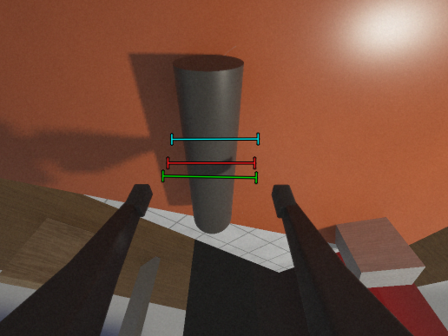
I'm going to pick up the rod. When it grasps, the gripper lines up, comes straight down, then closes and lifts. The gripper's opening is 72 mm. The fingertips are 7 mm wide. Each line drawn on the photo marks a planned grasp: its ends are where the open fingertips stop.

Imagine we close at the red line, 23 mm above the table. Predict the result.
It's held firmly, and lifts cleanly.
